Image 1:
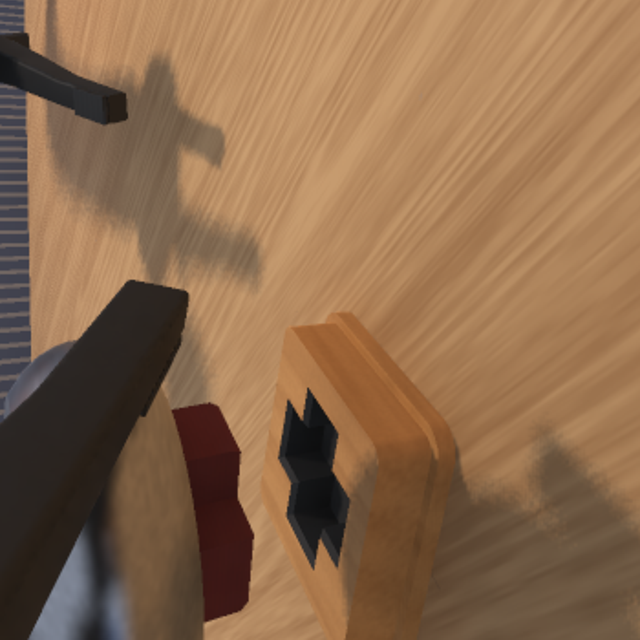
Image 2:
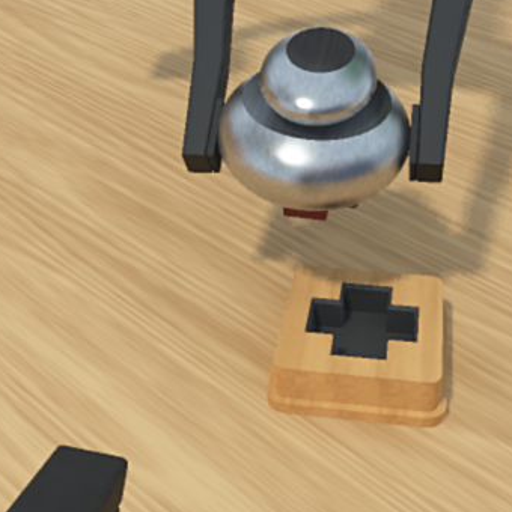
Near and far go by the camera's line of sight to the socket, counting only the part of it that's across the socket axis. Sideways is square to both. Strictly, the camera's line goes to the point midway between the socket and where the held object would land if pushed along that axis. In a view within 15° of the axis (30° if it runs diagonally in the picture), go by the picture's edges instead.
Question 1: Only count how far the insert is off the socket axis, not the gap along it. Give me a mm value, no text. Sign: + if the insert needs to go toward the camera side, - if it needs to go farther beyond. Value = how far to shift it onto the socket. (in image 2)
21.2
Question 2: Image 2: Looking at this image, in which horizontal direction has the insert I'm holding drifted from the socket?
To the left.
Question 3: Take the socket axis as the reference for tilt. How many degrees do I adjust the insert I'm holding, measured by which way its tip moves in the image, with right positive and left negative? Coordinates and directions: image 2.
3°
